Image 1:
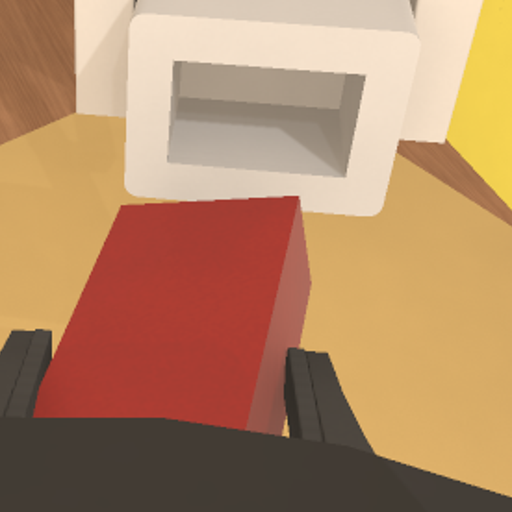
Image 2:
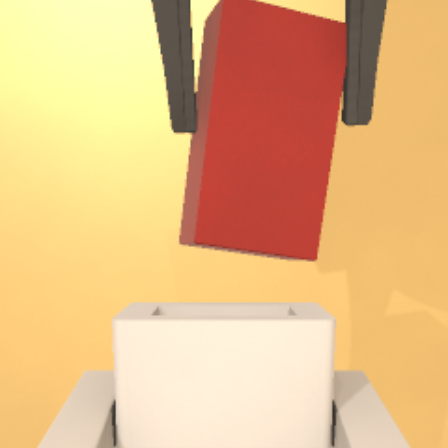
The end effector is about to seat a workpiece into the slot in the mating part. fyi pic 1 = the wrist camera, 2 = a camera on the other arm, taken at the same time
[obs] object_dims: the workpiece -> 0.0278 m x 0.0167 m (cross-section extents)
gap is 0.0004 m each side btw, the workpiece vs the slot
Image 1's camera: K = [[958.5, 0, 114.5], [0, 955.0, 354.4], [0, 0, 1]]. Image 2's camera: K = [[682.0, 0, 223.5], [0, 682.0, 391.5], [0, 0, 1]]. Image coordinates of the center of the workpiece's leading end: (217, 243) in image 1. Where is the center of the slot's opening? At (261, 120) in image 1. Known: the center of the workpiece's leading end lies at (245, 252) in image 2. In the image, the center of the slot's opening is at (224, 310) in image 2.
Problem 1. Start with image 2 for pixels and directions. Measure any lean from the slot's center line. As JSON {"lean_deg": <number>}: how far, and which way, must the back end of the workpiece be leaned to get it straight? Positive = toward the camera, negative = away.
{"lean_deg": 4}

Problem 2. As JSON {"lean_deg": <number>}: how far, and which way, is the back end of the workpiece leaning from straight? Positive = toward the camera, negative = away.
{"lean_deg": -4}

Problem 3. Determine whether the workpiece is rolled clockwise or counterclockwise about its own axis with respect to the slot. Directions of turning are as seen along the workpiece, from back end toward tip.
counterclockwise

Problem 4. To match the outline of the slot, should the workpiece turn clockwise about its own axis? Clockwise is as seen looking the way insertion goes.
yes

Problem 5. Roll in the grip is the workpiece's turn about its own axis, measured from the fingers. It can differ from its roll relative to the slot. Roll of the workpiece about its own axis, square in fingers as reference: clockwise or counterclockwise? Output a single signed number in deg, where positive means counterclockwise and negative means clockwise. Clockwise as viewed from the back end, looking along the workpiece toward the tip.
15

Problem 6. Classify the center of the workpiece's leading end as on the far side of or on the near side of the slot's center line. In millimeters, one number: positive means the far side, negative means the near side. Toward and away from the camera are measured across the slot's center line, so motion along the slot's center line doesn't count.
16.0

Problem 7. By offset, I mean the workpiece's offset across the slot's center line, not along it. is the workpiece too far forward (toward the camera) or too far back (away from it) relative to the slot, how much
too far back, 16.0 mm

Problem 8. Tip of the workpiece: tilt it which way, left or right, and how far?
7° to the right

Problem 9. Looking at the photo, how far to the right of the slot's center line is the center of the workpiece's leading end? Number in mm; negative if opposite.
4.7
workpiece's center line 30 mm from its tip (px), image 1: (175, 375)
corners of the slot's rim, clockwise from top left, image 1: (173, 60), (366, 74), (345, 178), (166, 162)
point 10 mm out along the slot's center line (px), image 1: (260, 152)
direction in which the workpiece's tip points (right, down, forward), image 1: [0.26, -0.68, 0.68]
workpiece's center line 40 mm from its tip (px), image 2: (270, 65)
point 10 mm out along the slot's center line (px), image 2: (224, 261)
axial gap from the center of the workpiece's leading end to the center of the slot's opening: 11.1 mm
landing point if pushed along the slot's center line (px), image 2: (245, 301)
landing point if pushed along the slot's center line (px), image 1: (220, 205)

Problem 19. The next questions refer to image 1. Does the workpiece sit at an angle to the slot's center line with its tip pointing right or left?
right
